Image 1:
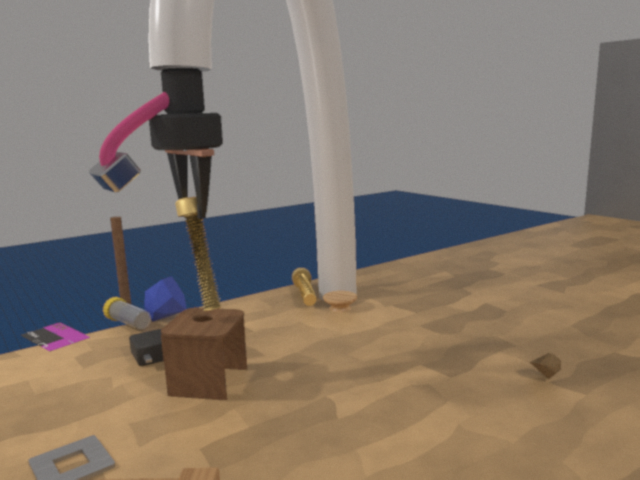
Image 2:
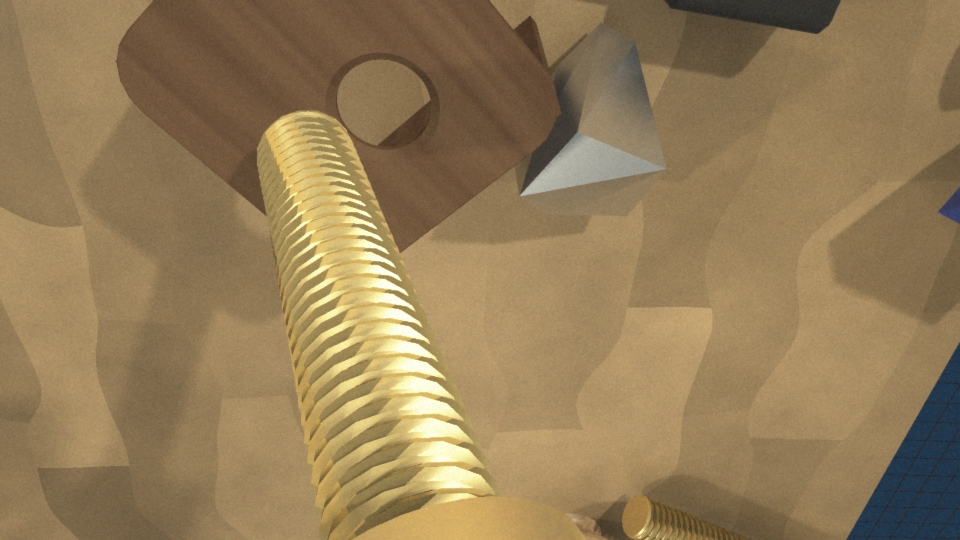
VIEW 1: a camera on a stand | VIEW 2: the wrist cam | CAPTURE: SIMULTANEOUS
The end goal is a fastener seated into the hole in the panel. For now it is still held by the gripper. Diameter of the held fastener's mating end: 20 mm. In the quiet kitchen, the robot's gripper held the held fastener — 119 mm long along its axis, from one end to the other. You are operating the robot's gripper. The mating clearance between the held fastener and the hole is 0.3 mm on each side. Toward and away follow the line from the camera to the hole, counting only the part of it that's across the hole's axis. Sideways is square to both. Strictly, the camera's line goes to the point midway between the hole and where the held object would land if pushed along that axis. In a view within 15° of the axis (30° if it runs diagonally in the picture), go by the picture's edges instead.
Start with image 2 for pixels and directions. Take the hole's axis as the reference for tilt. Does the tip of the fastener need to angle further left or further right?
Further right

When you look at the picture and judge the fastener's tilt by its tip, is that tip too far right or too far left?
The tip is too far left.

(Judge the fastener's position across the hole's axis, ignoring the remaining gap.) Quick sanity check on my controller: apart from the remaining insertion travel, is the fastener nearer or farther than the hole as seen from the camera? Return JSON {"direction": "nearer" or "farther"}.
{"direction": "farther"}

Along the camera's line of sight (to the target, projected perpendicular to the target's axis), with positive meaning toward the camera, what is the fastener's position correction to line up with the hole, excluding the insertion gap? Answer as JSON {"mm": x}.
{"mm": 9.6}

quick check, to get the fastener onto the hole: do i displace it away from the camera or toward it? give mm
toward the camera, 9.6 mm

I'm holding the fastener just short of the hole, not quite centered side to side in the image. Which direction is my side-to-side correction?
Rightward.
